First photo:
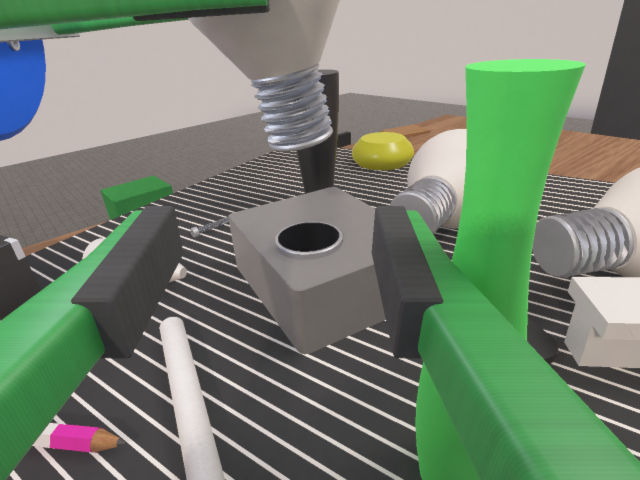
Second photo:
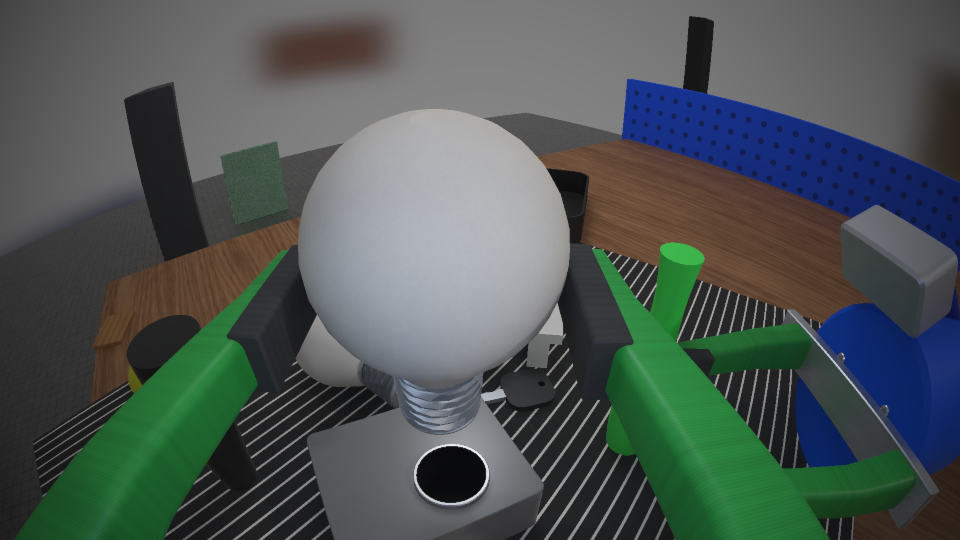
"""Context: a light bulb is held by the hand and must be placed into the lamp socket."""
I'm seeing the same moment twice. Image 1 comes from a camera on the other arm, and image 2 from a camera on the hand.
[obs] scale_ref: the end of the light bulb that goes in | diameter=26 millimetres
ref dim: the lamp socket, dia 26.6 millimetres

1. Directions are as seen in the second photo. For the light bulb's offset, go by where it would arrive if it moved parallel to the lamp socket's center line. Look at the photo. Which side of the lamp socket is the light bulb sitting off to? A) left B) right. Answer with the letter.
A
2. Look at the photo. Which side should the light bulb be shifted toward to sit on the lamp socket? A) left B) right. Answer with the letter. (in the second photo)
B
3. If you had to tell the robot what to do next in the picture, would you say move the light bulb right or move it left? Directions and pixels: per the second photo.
I'd say move it right.
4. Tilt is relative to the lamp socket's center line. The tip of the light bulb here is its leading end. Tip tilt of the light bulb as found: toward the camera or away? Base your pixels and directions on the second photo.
As found, the tip is tilted 9° away from the camera.
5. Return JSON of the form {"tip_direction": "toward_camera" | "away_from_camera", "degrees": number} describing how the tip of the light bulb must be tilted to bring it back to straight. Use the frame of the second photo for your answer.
{"tip_direction": "toward_camera", "degrees": 9}
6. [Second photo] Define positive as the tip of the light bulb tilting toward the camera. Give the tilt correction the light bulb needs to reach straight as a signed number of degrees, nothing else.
9
